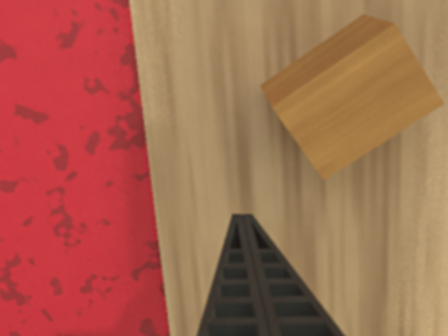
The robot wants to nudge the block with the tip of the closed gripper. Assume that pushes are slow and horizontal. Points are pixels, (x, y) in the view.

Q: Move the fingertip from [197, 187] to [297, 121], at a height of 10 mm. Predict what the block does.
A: It slides along with almost no turn.
